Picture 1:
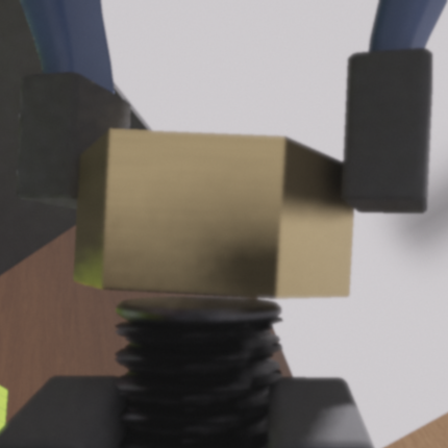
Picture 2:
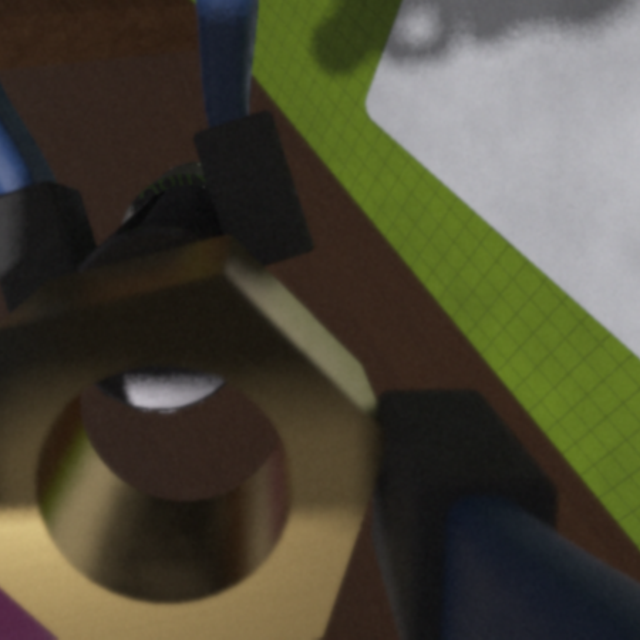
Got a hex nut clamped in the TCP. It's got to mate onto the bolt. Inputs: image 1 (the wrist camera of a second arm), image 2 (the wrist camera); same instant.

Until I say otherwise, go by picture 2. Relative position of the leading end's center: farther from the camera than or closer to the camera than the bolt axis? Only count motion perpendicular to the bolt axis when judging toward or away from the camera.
farther
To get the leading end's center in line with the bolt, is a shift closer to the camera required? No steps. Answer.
yes
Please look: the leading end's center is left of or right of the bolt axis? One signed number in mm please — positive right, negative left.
5.3
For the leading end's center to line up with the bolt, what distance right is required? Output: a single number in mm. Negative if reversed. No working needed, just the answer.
-5.3
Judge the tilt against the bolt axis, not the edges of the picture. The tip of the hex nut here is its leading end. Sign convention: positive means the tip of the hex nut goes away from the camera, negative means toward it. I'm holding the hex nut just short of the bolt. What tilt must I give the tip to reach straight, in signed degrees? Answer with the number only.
2
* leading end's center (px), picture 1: (209, 289)
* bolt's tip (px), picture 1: (200, 301)
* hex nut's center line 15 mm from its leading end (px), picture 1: (214, 195)
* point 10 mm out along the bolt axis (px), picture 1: (201, 230)
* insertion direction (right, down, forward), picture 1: [-0.02, 1.00, 0.04]
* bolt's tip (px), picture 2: (158, 322)
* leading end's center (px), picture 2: (182, 406)
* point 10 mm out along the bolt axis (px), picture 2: (150, 344)
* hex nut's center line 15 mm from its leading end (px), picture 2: (169, 463)
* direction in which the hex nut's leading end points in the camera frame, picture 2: [0.02, -0.19, 0.98]
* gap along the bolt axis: 1.1 mm
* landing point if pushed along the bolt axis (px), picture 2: (183, 403)
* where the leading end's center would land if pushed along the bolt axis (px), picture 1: (209, 296)
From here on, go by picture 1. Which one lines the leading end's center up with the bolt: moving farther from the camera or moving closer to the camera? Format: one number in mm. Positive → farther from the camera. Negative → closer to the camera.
-10.6
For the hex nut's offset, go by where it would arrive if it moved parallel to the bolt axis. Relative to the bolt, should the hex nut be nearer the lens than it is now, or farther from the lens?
Nearer
